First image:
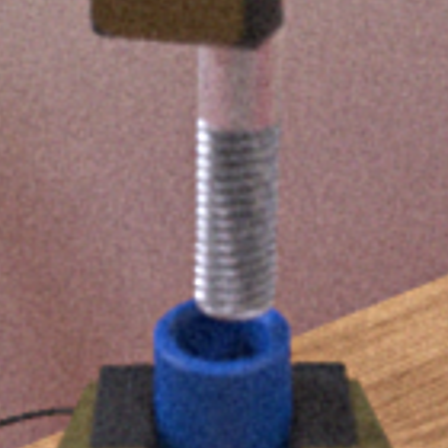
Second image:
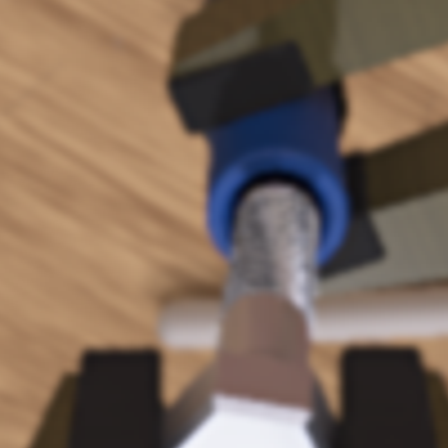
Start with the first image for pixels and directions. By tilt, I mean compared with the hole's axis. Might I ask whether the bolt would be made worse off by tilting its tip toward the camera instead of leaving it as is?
Yes
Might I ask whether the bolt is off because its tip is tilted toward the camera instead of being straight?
Yes
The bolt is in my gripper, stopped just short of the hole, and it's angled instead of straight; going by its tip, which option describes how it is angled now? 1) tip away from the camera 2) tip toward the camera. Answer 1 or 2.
2
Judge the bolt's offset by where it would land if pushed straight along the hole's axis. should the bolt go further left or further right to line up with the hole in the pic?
further left
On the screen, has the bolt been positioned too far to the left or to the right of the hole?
It has been positioned too far to the right.
